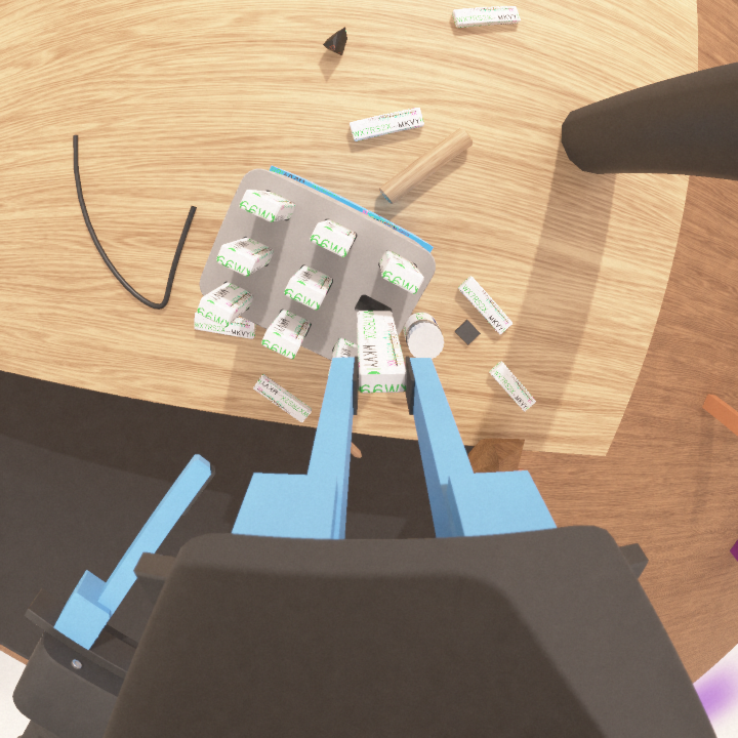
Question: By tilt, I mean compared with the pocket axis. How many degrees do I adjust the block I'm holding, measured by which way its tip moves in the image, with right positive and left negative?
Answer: 2°
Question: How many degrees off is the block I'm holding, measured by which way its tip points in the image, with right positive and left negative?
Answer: -2°
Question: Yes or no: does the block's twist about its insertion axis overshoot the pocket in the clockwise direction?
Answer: No
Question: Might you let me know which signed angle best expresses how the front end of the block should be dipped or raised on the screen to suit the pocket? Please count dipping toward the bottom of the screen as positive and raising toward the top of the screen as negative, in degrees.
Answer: +6°
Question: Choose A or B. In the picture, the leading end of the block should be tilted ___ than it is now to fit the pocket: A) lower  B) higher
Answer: A
